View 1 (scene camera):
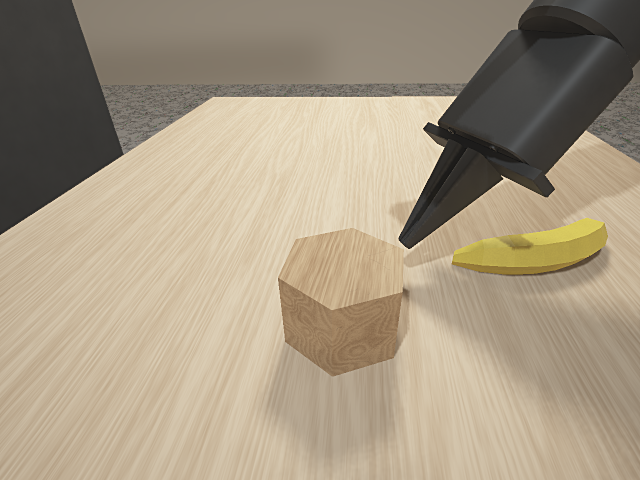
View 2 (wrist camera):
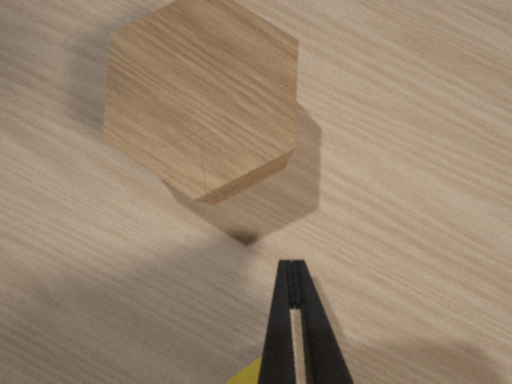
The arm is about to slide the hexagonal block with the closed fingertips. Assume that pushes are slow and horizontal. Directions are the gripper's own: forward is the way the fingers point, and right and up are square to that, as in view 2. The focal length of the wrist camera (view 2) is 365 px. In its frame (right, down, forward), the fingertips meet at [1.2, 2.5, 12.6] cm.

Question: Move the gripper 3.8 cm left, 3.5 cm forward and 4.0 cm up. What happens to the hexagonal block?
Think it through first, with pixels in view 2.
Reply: The push goes from [291, 263] to [182, 111].
In view 2, it goes mostly up.
The center of mass is at [211, 111].
The push's line passes left of the center of mass.
Pushing up, left of the center of mass, turns it clockwise.
Answer: It slides, and turns clockwise by about 30° (seen from above).

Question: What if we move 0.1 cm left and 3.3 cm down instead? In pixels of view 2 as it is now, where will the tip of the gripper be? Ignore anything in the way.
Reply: [284, 319]
